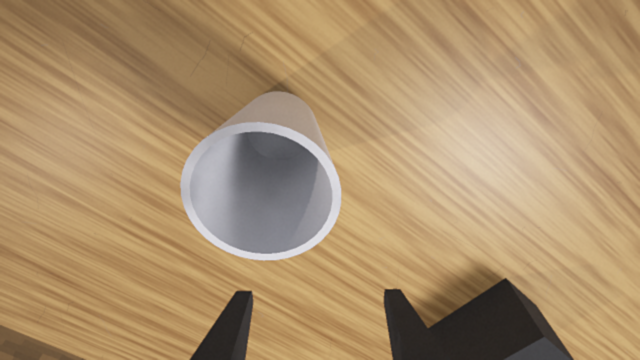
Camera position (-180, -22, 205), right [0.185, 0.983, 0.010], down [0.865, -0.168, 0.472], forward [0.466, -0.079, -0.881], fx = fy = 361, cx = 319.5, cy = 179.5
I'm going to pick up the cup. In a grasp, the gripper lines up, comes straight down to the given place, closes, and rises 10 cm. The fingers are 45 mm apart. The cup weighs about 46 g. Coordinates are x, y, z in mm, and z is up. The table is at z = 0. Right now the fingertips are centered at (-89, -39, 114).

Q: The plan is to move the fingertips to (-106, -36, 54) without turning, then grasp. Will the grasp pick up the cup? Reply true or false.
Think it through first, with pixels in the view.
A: Open fingertips: (266, 170) and (363, 169)
Their height above the table: 54 mm
Way in: clear.
The fingers overlap it by 27 mm from their tips.
Width at the pads: 5 mm
Once gripped, the pads press on it about 5° from head-on.
Weight: about 46 g
Center of mass: (272, 155), 29 mm horizontally from the middle of where it's gripped
The pads can hold that.
Answer: true

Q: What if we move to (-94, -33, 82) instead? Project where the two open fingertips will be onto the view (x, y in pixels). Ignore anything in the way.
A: (273, 224) and (382, 223)

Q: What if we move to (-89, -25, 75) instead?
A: (296, 222) and (399, 221)

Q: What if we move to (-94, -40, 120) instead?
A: (240, 299) and (380, 297)

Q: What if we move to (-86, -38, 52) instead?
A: (274, 205) and (364, 204)

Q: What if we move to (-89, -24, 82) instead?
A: (297, 232) and (405, 231)

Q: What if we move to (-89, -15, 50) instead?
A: (319, 190) and (409, 189)
